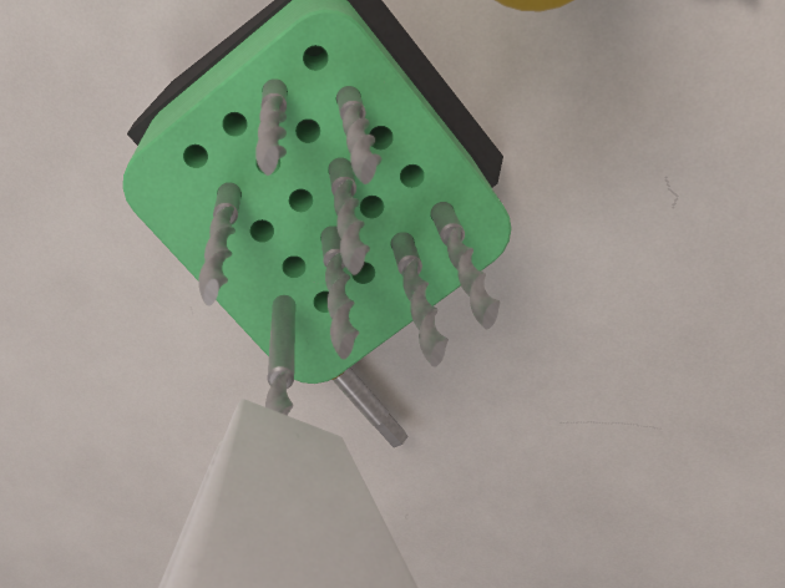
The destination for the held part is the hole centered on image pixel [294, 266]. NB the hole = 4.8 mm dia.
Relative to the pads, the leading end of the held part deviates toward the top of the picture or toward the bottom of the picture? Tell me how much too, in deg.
3° up
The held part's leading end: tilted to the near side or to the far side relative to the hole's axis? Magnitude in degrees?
2° to the near side
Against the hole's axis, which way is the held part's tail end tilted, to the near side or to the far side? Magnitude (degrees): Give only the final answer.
2° to the far side
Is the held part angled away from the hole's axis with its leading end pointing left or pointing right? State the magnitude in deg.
1° right
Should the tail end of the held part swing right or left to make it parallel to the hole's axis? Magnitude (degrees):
1° right
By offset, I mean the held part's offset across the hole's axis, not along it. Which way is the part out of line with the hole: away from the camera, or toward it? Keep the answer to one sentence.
It is out of line away from the camera.
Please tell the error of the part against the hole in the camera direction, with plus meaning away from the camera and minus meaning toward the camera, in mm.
+5.2 mm
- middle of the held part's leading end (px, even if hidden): (284, 304)
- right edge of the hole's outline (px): (306, 266)
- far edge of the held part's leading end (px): (284, 312)
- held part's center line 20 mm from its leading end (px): (281, 353)
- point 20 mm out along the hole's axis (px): (294, 307)
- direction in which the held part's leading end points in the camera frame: [0.00, -0.36, 0.93]
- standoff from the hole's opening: 6.9 mm
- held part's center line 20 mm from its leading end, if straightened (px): (283, 350)
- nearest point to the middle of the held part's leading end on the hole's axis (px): (294, 279)
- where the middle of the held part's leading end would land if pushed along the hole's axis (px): (284, 290)
